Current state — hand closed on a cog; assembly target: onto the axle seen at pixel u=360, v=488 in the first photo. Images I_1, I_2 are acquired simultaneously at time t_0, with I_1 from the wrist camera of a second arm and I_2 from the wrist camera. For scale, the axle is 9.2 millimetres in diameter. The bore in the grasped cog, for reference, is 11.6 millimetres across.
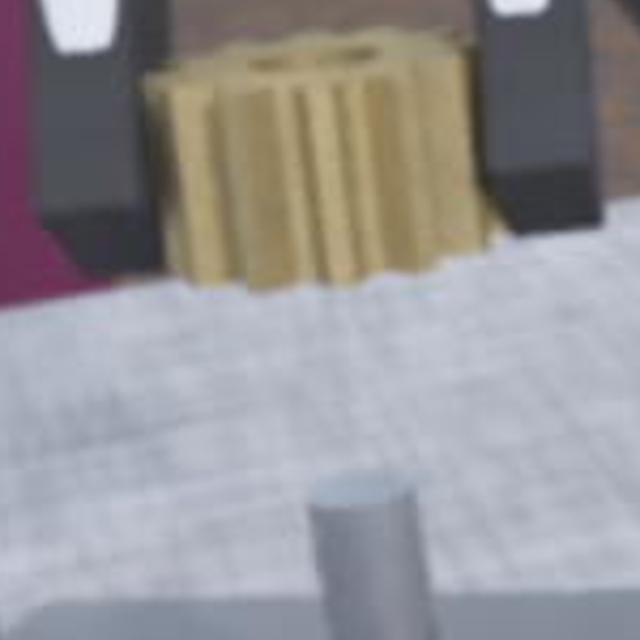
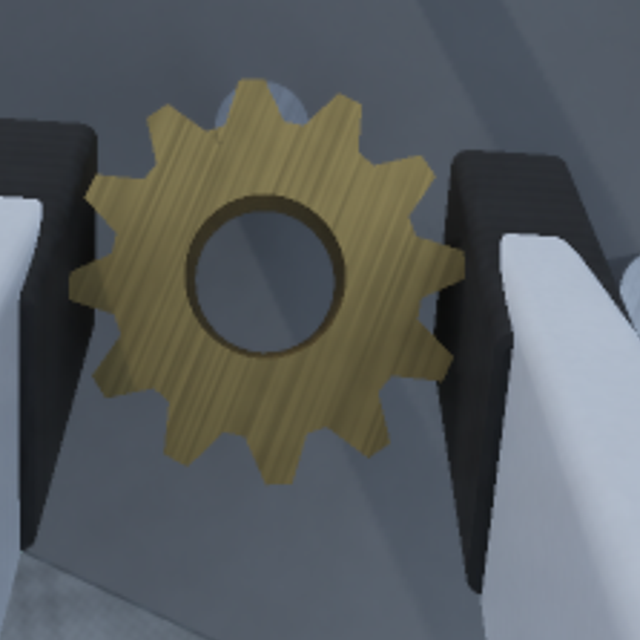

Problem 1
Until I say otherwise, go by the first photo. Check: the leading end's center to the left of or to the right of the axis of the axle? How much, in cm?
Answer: right, 0.14 cm

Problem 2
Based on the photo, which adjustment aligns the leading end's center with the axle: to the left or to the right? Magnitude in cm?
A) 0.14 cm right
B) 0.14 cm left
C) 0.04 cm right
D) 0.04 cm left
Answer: B

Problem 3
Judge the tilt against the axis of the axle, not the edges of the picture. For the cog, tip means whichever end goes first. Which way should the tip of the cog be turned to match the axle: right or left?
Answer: Right

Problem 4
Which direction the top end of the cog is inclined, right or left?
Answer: It is inclined to the right.

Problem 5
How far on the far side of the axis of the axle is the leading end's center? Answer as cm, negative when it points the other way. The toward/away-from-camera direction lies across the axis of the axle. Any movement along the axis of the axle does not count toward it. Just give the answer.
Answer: 1.54

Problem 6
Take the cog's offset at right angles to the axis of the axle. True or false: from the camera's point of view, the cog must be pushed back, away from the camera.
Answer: False
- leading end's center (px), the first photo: (338, 250)
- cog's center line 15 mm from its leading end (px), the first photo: (317, 83)
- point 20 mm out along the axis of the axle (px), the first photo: (322, 262)
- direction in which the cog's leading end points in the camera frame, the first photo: [0.06, 0.97, 0.24]
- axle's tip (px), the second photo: (262, 127)
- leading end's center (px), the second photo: (264, 281)
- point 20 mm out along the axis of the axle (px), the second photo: (269, 92)
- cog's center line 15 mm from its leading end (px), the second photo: (264, 276)
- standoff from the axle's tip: 1.70 cm
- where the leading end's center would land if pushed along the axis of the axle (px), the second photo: (259, 288)
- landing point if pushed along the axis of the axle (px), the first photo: (368, 434)
